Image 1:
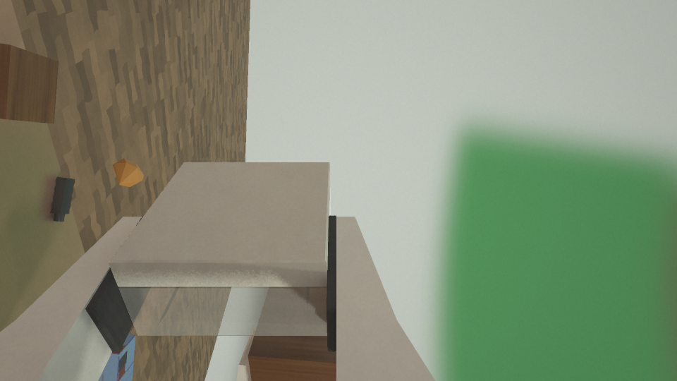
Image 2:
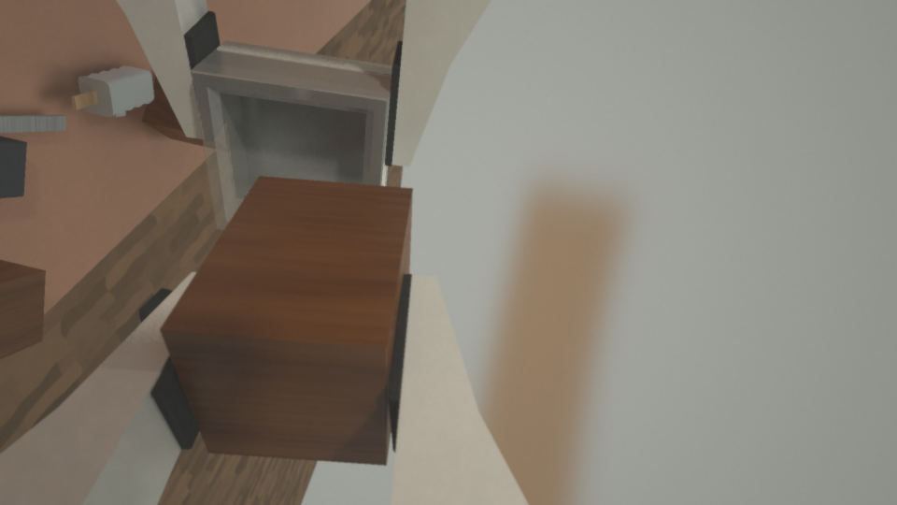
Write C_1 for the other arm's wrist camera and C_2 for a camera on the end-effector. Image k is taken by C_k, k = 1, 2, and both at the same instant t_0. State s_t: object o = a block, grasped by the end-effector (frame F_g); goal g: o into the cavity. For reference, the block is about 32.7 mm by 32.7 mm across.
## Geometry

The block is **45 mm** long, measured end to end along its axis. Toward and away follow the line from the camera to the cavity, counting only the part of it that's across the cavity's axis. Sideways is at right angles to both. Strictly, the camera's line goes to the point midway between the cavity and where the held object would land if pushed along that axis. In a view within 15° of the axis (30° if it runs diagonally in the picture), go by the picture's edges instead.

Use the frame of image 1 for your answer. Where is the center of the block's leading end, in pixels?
(309, 316)
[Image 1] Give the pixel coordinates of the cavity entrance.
(251, 270)
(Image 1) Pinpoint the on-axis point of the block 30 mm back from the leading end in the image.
(310, 371)
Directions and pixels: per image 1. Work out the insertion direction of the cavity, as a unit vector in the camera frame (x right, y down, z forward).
[0.00, -0.86, -0.51]
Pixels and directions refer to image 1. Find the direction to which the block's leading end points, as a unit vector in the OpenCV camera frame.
[0.03, -0.86, -0.51]
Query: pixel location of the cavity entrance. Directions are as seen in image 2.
(294, 170)
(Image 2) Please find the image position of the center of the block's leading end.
(340, 242)
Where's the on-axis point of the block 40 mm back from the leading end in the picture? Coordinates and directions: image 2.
(294, 383)
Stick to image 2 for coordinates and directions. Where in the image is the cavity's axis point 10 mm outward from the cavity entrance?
(284, 190)
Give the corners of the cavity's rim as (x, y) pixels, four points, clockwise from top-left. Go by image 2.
(216, 95), (365, 117), (359, 232), (232, 216)
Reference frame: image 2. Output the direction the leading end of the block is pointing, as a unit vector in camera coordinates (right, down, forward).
[0.03, -0.61, 0.79]
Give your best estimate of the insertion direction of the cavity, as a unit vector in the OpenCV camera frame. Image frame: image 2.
[0.01, -0.62, 0.79]
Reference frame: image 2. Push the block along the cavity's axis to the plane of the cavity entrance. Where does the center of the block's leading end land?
(355, 189)
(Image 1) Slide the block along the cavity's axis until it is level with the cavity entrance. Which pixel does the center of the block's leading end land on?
(307, 262)
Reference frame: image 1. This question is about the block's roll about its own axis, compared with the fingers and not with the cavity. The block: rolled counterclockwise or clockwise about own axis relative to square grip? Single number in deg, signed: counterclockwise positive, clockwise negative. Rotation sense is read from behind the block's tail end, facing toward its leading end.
-3.3
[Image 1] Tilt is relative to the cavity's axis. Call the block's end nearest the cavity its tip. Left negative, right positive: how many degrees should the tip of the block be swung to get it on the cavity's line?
-1.6°
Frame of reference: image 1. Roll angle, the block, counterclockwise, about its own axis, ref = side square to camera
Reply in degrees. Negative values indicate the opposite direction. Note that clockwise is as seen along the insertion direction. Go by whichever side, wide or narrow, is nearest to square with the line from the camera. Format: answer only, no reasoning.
8.3
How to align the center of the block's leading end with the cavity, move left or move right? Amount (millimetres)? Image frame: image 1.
Left, 16.5 mm
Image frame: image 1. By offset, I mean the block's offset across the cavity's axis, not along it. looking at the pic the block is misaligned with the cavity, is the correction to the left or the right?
to the left
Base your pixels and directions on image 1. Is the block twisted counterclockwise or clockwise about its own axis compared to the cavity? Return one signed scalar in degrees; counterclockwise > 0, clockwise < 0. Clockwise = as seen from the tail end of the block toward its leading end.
4.3
